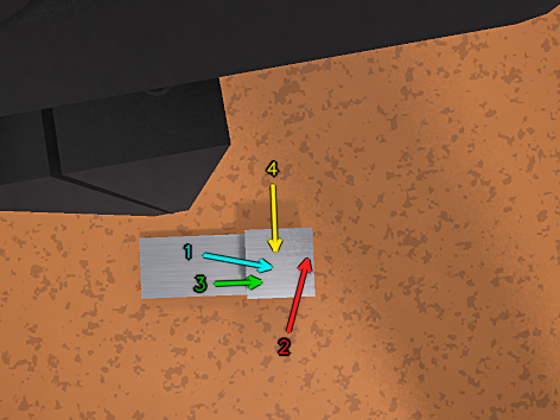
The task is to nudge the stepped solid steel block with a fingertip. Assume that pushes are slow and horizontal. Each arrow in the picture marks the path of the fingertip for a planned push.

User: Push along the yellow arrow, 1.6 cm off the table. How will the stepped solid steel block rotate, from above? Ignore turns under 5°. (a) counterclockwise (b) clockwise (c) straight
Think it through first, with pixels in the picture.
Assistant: The push goes from (272, 185) to (275, 250).
In the picture, it goes mostly down.
The center of mass is at (251, 264).
The push's line passes right of the center of mass.
Pushing down, right of the center of mass, turns it clockwise.
Answer: b
